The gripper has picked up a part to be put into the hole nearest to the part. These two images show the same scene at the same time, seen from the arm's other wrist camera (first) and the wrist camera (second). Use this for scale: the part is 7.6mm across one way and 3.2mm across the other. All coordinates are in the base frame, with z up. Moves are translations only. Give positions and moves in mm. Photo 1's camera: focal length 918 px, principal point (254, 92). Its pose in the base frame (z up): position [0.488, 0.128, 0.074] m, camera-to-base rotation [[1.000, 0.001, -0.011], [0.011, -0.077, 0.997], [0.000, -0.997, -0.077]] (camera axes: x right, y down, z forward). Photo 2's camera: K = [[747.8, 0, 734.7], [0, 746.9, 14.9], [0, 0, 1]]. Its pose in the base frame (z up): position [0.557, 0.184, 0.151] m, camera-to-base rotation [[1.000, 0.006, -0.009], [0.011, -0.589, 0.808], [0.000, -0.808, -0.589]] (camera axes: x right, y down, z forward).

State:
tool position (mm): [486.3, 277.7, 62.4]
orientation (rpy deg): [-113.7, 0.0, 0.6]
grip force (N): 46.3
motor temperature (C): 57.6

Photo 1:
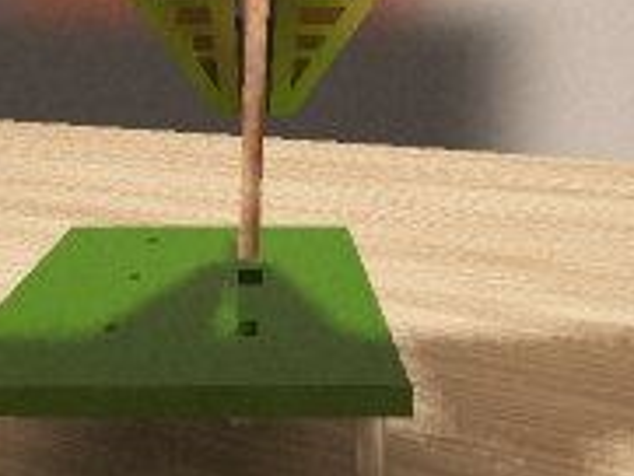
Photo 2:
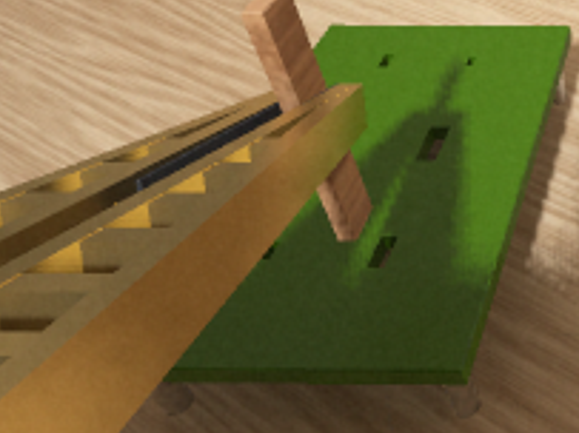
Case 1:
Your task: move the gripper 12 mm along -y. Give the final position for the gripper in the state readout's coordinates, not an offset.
[486.3, 265.7, 62.4]
